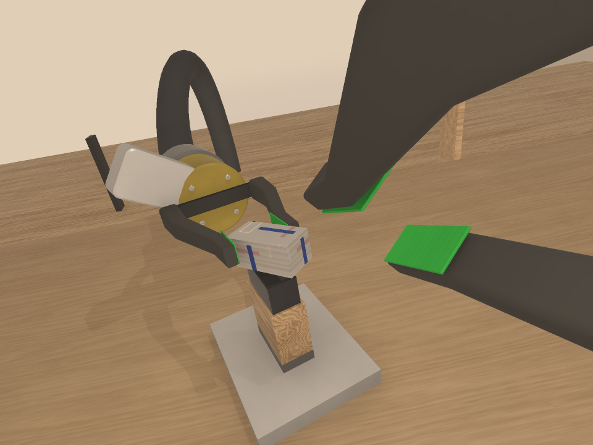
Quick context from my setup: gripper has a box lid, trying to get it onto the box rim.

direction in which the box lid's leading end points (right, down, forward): [0.16, 0.89, 0.42]
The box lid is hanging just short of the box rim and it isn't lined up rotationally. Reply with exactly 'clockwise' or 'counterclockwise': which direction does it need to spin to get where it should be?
clockwise
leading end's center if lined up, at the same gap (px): (267, 260)
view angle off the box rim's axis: 55°
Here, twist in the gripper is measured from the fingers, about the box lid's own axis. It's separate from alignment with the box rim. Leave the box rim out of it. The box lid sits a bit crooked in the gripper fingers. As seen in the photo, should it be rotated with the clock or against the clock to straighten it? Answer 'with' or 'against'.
with
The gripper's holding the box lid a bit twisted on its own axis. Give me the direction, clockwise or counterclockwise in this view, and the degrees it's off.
Counterclockwise, 30°
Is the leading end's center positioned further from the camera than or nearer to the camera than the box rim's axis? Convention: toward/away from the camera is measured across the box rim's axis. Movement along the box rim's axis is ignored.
nearer
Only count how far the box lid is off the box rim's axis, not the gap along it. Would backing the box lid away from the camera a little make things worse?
No
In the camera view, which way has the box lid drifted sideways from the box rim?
To the right
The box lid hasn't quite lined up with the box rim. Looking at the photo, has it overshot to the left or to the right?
It has overshot to the right.
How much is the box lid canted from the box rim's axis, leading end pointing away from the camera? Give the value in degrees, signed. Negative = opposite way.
-4
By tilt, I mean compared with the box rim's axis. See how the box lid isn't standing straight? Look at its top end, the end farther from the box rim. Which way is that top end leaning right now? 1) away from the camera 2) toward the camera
1
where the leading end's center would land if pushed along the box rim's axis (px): (273, 268)
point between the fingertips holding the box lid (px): (264, 244)
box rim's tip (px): (268, 266)
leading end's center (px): (272, 261)
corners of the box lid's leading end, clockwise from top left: (233, 265), (255, 247), (312, 257), (291, 278)
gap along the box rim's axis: 5.4 mm
